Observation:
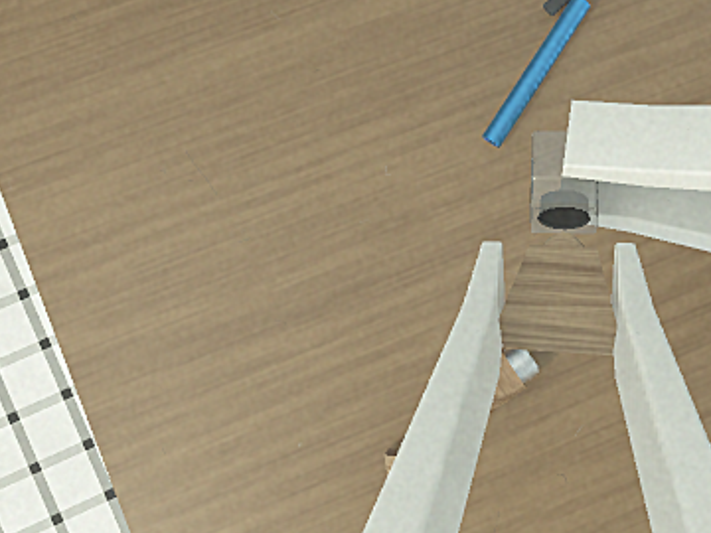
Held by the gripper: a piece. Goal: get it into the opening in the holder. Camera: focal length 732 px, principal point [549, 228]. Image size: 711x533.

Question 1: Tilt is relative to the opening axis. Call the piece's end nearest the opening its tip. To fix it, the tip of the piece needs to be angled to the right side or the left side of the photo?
It needs to be angled to the left side.
